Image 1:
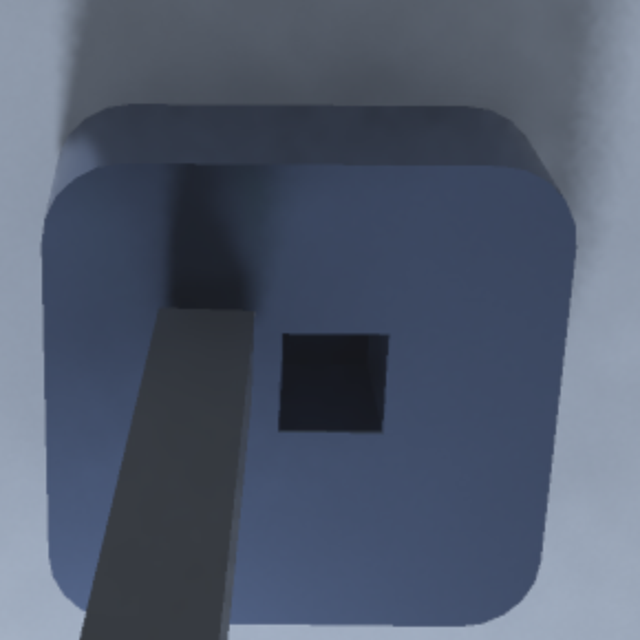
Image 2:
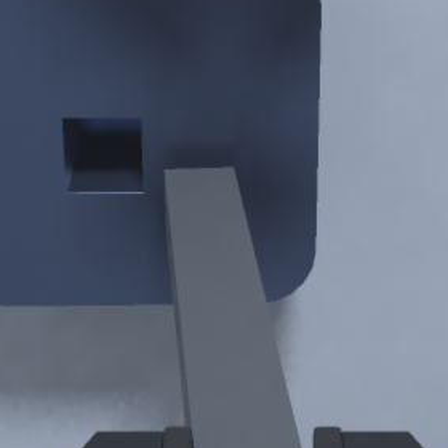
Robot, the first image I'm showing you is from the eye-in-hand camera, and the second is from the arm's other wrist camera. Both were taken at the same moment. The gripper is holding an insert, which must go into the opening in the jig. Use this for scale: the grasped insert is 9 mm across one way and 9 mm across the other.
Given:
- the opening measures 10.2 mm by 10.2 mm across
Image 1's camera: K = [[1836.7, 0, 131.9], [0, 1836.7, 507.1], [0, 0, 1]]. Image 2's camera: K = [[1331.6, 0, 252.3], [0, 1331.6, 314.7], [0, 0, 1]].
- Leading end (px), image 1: [205, 354]
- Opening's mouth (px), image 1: [333, 383]
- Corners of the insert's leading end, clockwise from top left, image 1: [158, 307], [254, 311], [251, 399], [158, 395]
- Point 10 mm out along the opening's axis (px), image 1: [341, 425]
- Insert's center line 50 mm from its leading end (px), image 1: [162, 619]
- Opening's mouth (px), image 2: [103, 156]
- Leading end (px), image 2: [199, 200]
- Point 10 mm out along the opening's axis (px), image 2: [97, 183]
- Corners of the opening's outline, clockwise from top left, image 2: [61, 119], [140, 118], [143, 192], [66, 192]
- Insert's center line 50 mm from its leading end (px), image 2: [231, 391]
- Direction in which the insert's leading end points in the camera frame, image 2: [-0.10, -0.44, 0.89]
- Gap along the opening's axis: 4.3 mm
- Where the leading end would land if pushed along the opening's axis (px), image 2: [199, 188]
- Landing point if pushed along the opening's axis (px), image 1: [205, 337]
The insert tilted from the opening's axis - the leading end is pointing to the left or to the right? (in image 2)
Left
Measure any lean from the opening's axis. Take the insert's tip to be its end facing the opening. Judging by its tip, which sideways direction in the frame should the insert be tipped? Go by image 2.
Right
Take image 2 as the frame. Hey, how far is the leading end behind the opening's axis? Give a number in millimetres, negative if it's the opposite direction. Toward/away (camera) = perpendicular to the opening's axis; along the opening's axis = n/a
+2.9
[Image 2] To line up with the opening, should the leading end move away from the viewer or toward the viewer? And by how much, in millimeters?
Toward, 2.9 mm
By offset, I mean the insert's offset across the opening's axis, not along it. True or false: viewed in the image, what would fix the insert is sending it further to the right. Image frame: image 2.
False
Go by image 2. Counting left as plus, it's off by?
-13.1 mm
